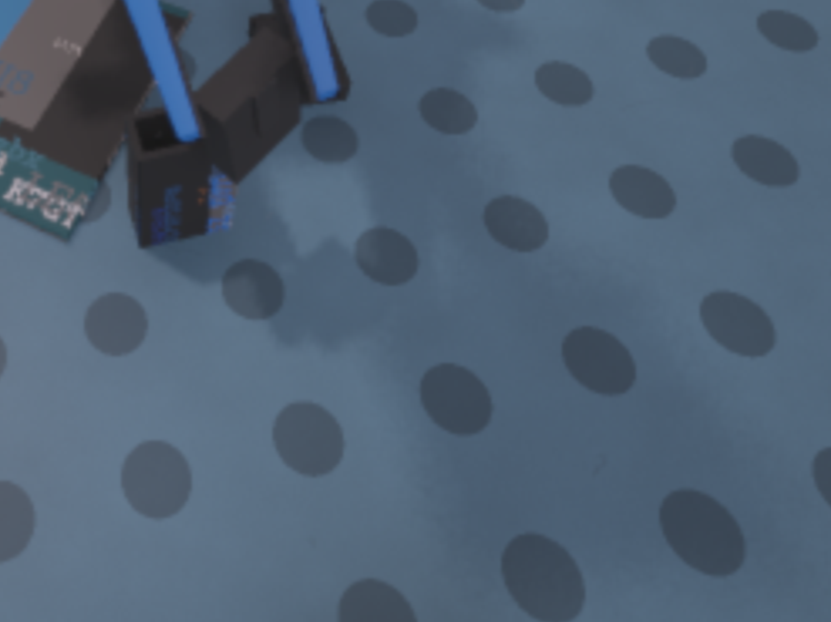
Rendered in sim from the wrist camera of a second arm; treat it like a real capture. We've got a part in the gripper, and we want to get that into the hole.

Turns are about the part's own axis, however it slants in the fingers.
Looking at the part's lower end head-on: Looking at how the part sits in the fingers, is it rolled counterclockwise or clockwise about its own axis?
clockwise

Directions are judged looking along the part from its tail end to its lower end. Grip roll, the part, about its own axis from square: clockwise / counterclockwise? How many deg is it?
counterclockwise, 29°

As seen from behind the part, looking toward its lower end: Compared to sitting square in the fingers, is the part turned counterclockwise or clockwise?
counterclockwise
